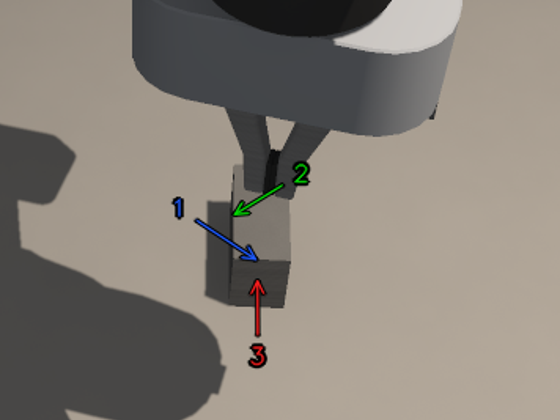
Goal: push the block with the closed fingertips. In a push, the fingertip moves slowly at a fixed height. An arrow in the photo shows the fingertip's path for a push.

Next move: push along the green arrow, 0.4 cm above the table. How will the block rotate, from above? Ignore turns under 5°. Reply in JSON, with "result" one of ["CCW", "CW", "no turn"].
{"result": "CCW"}
